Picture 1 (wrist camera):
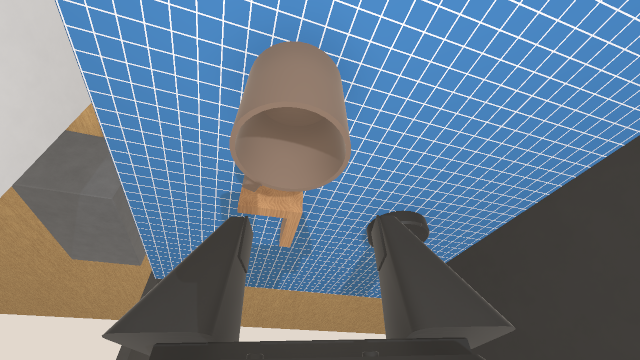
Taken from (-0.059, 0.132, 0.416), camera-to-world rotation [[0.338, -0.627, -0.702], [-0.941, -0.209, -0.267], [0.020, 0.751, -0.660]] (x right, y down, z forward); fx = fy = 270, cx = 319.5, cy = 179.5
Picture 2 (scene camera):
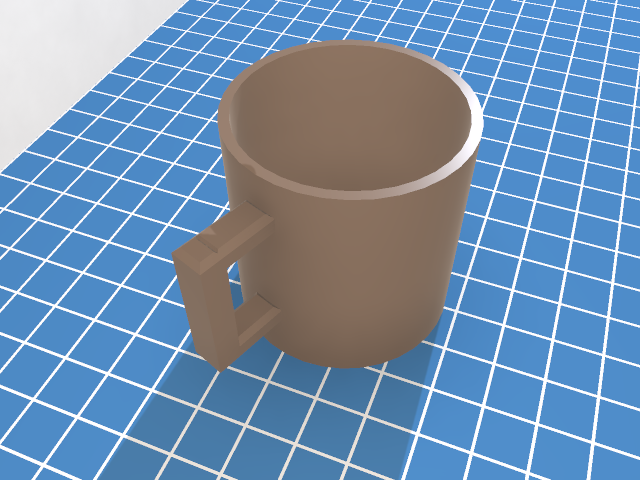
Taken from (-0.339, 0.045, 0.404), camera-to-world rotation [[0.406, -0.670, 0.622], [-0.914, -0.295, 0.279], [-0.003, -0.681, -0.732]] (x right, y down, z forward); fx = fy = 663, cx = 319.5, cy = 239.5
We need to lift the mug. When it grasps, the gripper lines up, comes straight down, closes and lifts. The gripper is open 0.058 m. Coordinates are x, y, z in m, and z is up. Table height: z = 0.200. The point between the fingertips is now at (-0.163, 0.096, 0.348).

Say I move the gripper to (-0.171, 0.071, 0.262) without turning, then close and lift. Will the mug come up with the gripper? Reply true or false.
true

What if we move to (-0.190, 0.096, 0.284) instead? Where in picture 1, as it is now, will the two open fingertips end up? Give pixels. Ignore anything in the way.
(258, 165) and (341, 165)

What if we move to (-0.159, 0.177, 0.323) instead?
(75, 141) and (208, 141)

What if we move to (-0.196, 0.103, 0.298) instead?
(243, 184) and (330, 184)

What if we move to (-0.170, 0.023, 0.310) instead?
(371, 199) and (459, 198)
